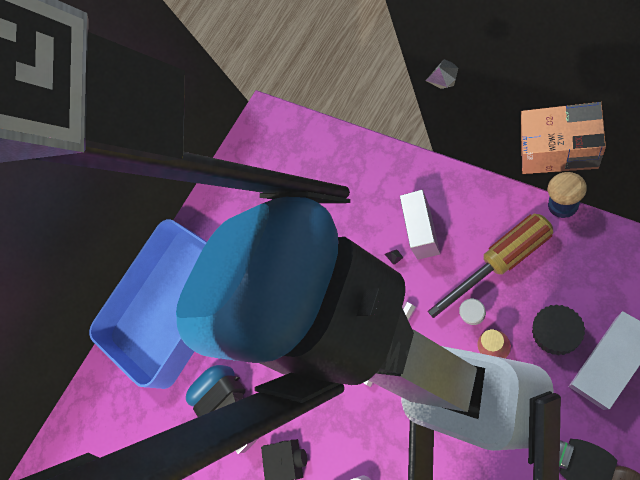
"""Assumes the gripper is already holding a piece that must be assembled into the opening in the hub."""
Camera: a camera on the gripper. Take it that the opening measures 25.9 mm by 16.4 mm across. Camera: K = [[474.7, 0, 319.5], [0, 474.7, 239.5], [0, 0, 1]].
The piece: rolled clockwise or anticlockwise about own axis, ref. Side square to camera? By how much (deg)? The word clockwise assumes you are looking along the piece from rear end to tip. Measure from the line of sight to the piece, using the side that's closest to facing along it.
Anticlockwise, 17°
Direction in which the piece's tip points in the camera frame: [0.76, 0.49, 0.43]
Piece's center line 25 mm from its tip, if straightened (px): (395, 382)
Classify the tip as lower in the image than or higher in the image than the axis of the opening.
Lower
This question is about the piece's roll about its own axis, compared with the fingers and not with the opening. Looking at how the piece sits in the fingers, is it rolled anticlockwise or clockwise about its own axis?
Anticlockwise
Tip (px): (444, 386)
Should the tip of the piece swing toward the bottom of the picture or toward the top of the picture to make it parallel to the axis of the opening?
Up
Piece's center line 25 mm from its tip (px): (390, 356)
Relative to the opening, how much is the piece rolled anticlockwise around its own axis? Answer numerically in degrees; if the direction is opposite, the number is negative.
+6
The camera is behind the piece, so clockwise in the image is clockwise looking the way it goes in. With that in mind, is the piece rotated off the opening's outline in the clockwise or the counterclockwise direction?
It's rotated off in the counterclockwise direction.
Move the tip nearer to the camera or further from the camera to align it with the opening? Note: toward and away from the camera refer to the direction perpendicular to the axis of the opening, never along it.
Further
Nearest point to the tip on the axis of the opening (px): (428, 382)
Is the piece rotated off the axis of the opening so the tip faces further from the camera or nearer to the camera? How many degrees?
Nearer, 8°
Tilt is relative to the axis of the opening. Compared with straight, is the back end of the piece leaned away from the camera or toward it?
Away from the camera
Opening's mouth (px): (447, 384)
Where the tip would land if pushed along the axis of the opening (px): (463, 388)
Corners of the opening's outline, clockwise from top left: (421, 353), (485, 368), (478, 419), (414, 398)
